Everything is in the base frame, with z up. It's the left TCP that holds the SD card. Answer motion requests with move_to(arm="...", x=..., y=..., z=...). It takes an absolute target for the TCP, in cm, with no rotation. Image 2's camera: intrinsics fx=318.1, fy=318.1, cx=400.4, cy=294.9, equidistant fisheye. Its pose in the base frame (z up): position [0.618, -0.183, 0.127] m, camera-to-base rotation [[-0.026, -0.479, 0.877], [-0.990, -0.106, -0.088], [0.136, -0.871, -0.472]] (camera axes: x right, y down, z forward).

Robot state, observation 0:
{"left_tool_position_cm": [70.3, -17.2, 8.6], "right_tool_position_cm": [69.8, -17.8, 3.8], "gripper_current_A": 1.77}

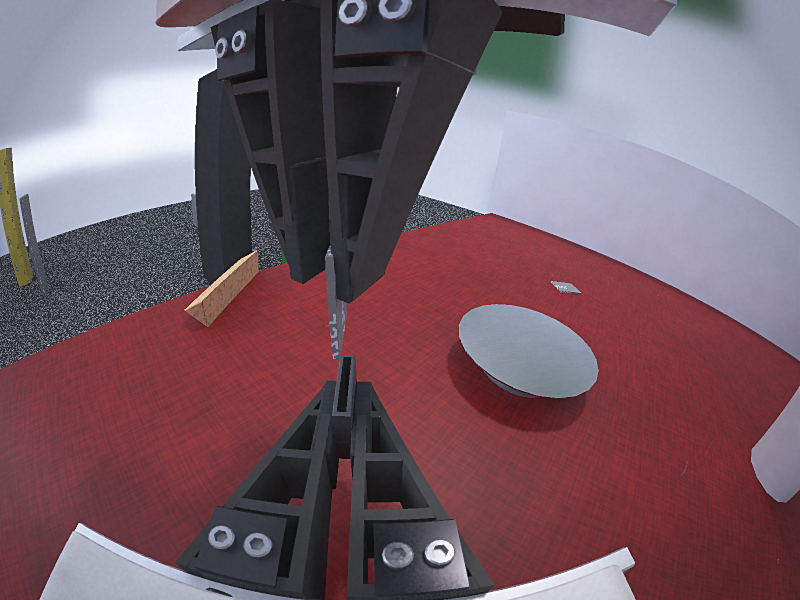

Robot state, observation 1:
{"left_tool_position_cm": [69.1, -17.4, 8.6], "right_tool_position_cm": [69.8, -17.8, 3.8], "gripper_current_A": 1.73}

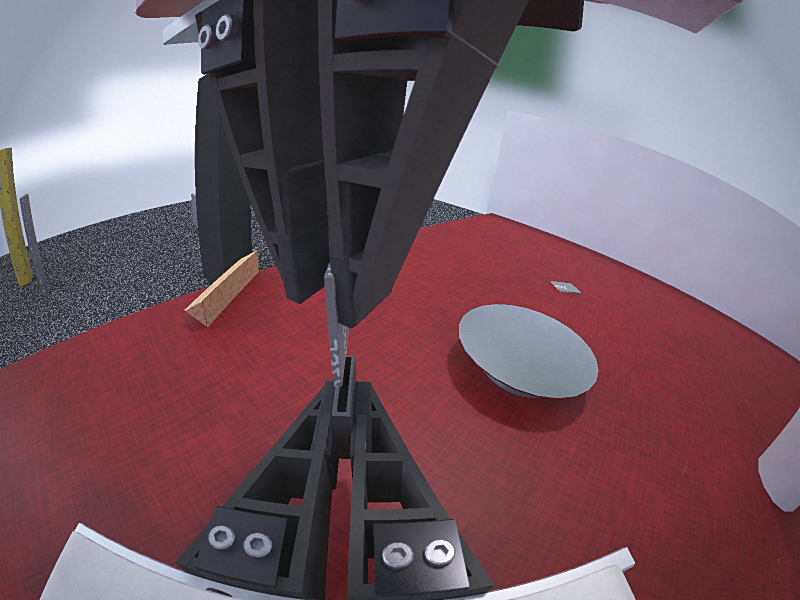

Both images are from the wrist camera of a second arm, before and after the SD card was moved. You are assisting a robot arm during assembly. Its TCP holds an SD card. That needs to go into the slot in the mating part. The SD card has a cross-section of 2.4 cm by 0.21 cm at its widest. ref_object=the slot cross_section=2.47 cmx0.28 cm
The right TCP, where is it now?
[69.8, -17.8, 3.8]
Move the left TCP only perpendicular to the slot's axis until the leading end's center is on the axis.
move_to(arm="left", x=69.1, y=-17.4, z=8.6)
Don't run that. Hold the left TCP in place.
move_to(arm="left", x=69.1, y=-17.4, z=8.6)
